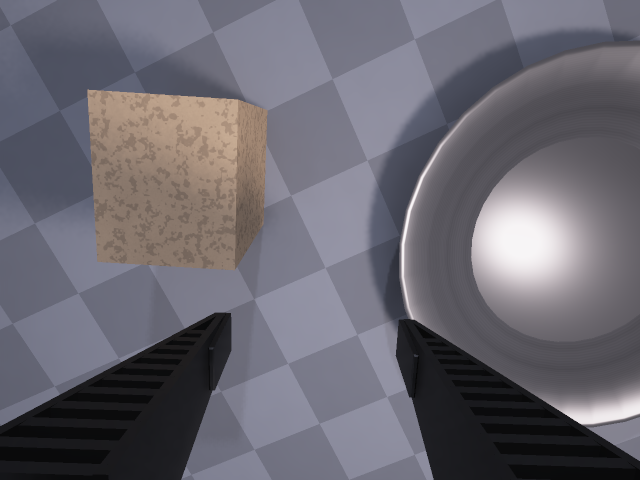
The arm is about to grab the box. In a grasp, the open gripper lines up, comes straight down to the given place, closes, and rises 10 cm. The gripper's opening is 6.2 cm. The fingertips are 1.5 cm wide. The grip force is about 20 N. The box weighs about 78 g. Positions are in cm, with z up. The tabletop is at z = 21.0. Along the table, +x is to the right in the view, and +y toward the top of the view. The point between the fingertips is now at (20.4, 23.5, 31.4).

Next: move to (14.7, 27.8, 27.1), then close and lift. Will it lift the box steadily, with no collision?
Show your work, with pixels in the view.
Open fingertips: (117, 198) and (256, 204)
Their height above the table: 6.1 cm
Way in: clear.
The fingers overlap it by 2.9 cm from their tips.
Width at the pads: 5.4 cm
Once gripped, the pads press on it head-on.
Weight: about 78 g
Center of mass: (196, 173), 1.1 cm horizontally from the middle of where it's gripped
The pads can hold that.
Answer: Yes
